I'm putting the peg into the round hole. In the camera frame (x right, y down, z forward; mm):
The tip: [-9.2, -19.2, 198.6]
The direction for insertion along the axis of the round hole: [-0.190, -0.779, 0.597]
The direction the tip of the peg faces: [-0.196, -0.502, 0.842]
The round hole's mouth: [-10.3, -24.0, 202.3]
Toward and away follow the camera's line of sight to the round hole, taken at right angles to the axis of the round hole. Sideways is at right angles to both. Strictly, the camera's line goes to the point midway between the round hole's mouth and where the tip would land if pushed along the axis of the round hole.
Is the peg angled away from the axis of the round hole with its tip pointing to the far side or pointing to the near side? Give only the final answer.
far side

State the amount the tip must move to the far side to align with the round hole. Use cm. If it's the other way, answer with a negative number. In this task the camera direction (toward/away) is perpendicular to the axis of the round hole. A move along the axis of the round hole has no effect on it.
0.00

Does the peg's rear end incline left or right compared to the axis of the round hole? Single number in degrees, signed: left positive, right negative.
-3.5
